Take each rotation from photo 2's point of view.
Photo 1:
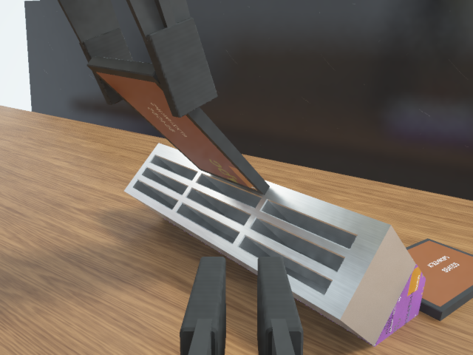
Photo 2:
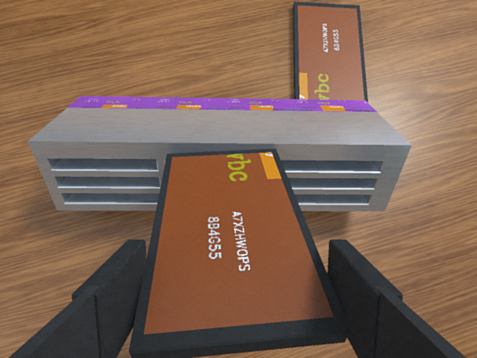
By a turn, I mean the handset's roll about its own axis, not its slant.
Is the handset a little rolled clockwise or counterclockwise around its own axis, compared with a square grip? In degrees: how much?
0.0°

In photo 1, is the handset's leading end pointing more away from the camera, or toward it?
Away
